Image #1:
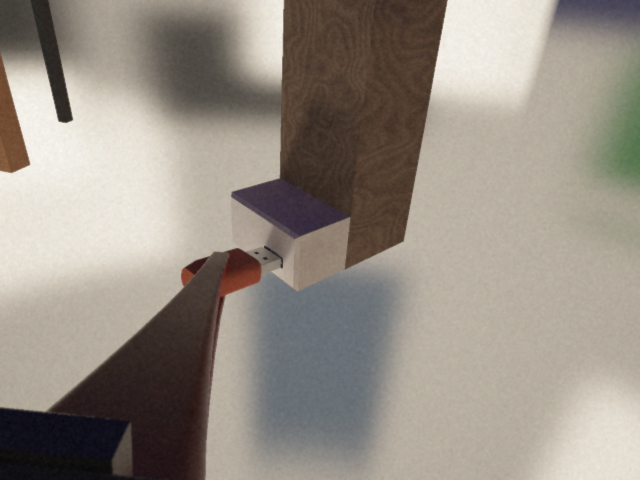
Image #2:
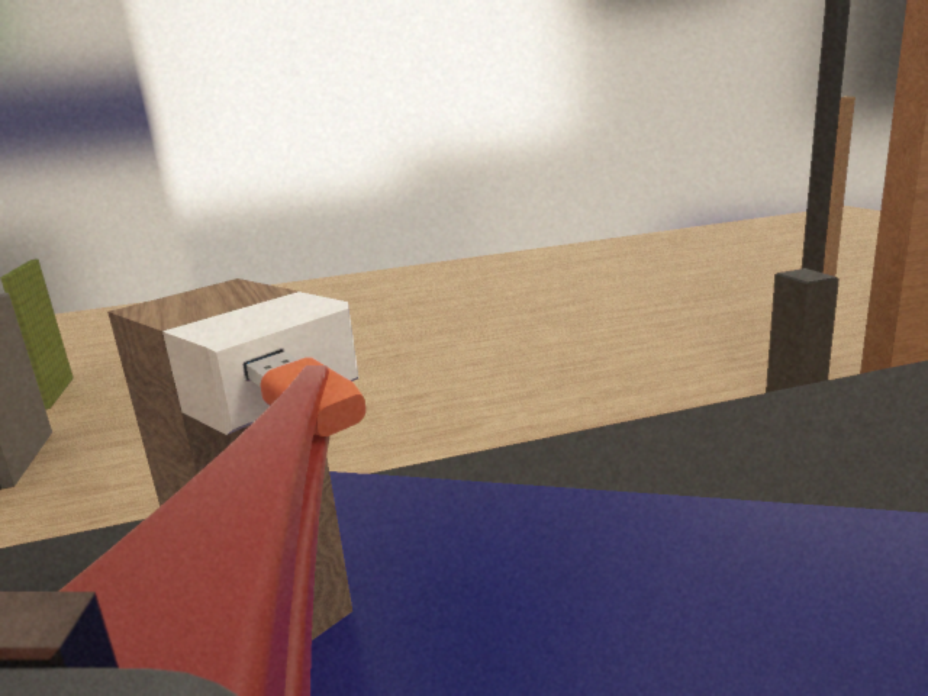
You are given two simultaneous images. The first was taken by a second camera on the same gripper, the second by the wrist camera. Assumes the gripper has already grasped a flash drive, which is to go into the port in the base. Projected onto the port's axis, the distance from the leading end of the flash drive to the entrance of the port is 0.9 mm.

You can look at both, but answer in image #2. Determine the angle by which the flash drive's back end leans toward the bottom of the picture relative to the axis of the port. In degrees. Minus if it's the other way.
+9

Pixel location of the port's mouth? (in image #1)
(273,256)

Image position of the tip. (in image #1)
(271,257)

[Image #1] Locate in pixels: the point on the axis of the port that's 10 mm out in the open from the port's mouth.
(252,265)

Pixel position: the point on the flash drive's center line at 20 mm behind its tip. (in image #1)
(231,270)

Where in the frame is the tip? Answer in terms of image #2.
(267,364)

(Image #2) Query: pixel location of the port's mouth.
(264,364)

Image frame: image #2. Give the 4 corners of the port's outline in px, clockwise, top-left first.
(242,362), (283,348), (286,365), (246,380)

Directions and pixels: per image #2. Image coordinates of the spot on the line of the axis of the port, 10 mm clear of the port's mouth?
(285,371)

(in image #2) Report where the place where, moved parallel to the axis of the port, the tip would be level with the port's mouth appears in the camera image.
(265,364)

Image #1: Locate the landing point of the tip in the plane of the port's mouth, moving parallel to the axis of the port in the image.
(272,256)

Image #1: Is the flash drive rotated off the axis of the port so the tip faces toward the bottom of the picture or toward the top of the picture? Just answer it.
down

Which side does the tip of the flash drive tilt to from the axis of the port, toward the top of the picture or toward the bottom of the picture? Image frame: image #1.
down
